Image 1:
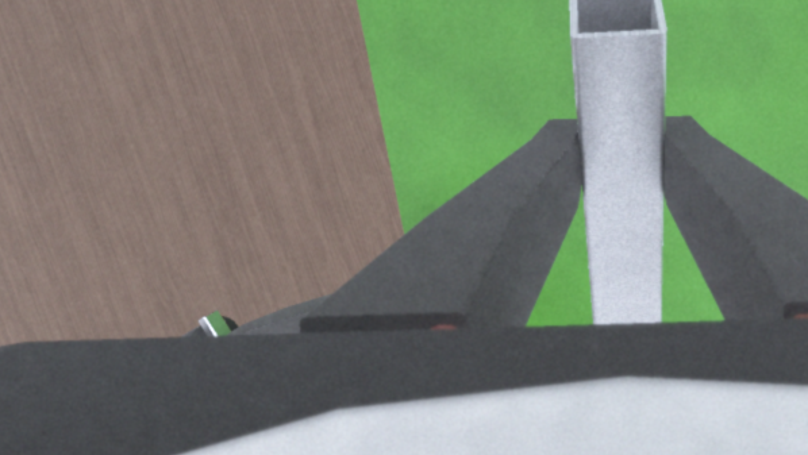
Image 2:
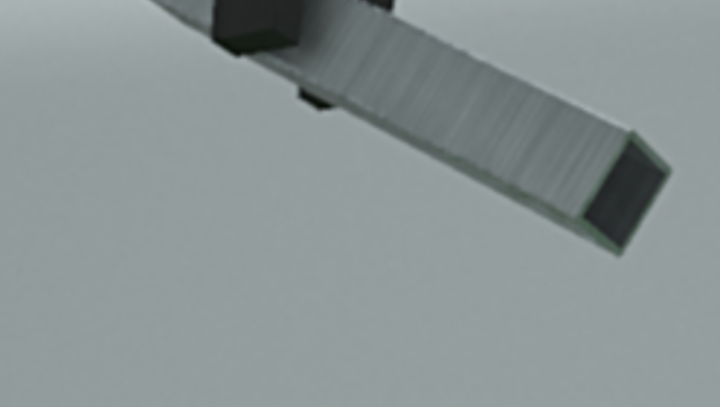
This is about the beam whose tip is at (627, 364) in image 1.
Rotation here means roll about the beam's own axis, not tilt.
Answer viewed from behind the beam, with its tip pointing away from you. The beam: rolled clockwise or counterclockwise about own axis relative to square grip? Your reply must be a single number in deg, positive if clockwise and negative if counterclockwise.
-2
